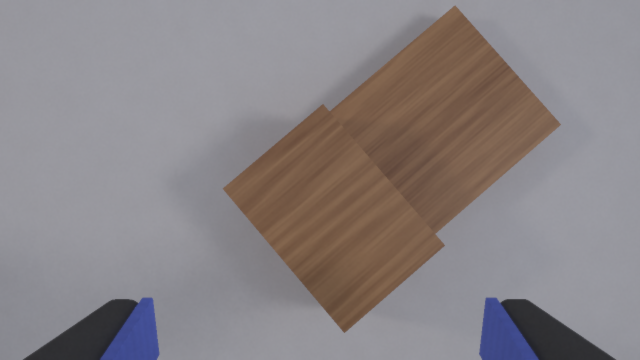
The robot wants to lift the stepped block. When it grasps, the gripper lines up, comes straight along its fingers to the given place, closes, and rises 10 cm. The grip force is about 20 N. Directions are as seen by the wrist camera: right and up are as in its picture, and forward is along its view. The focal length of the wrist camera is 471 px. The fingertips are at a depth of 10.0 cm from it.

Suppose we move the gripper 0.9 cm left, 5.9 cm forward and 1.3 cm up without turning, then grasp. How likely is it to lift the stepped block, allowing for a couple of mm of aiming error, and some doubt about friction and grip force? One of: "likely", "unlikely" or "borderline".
unlikely

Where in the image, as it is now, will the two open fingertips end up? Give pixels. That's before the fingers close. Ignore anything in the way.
(191, 232) and (395, 232)
